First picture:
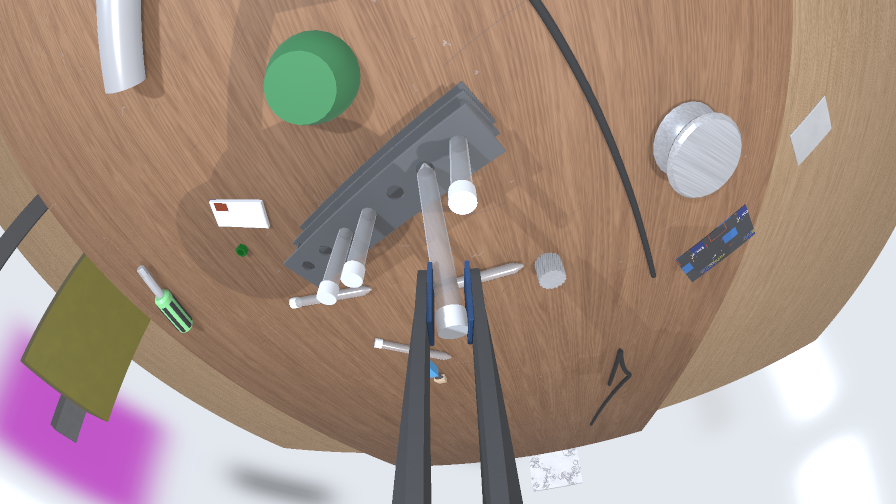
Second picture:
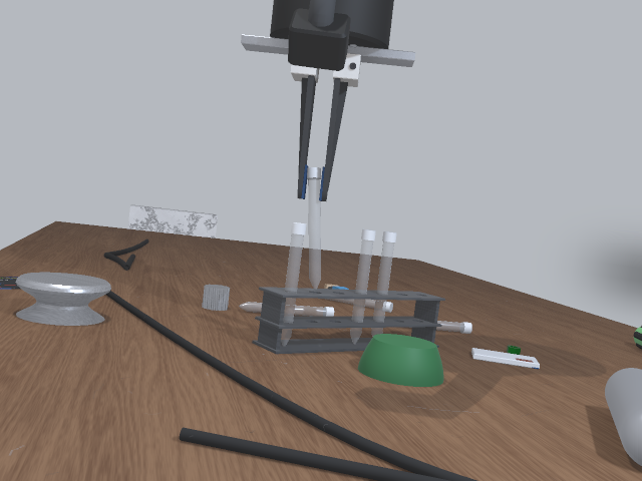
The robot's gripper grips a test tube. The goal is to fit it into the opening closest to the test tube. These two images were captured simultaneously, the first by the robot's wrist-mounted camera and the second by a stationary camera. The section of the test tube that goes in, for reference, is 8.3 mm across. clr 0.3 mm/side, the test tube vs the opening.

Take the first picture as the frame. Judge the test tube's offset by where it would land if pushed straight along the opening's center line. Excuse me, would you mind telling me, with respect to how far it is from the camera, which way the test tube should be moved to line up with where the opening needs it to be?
Farther from the camera
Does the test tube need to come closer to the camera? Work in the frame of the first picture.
No.
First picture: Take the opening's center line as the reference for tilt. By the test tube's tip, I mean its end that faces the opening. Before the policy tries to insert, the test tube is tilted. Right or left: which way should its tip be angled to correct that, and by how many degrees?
Right, 9.3 degrees
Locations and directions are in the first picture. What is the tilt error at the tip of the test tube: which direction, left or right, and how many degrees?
Left, 9.3°
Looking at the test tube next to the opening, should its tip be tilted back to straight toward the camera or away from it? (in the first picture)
Its tip should be tilted back away from the camera.
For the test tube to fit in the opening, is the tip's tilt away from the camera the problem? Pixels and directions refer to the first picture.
No
